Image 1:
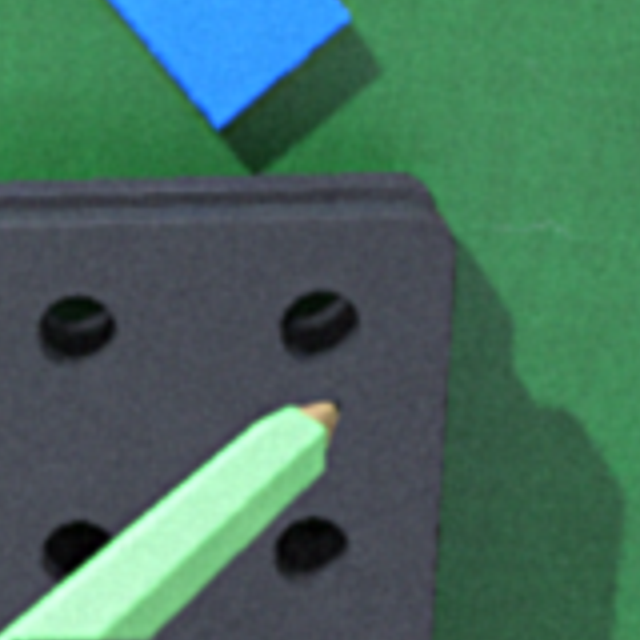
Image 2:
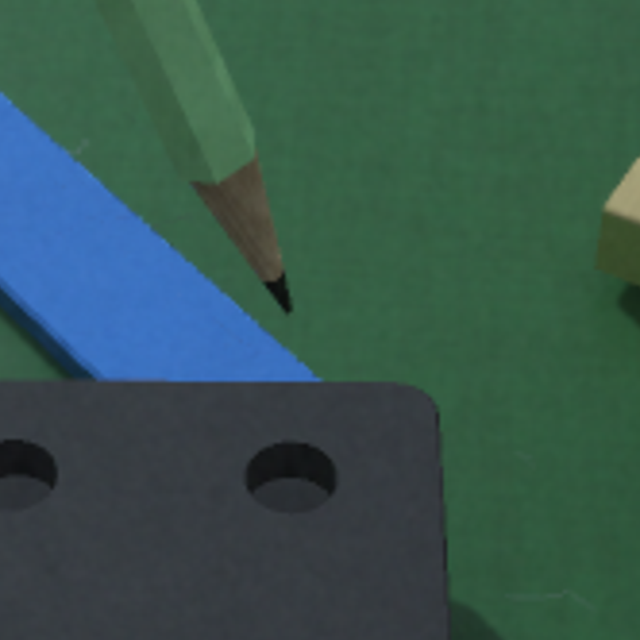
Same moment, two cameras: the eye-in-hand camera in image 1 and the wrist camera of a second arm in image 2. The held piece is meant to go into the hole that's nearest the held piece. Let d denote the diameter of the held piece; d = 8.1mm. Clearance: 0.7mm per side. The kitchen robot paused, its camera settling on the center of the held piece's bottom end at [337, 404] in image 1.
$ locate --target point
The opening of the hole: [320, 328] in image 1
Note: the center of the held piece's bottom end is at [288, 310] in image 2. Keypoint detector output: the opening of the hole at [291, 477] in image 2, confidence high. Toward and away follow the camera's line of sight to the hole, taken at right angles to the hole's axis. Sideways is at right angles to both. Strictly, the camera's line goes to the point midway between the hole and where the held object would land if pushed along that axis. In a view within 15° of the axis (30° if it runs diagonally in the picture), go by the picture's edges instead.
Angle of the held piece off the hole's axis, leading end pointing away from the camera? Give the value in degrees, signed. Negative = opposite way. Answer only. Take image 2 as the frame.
-6
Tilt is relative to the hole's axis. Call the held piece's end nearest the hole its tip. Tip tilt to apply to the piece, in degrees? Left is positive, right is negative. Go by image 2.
+20°
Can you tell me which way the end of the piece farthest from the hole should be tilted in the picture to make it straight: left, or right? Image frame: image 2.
Right
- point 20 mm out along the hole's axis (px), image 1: [337, 384]
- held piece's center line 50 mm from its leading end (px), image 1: [201, 526]
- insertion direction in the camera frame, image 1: [0.05, -0.44, 0.89]
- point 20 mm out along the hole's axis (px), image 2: [294, 343]
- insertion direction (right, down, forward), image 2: [0.00, 0.66, 0.75]
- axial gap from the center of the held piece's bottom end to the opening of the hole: 25.2 mm
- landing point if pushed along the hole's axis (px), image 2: [285, 481]
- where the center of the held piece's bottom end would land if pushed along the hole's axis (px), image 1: [314, 333]
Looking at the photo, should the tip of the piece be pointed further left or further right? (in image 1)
It should be pointed further left.
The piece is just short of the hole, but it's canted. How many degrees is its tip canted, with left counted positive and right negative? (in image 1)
-17°
